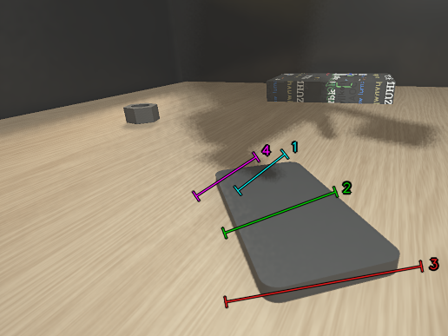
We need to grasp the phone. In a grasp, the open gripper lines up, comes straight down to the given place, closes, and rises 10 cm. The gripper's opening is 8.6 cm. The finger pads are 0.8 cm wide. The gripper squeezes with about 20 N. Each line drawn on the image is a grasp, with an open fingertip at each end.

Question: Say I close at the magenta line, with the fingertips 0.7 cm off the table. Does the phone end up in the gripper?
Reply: No.
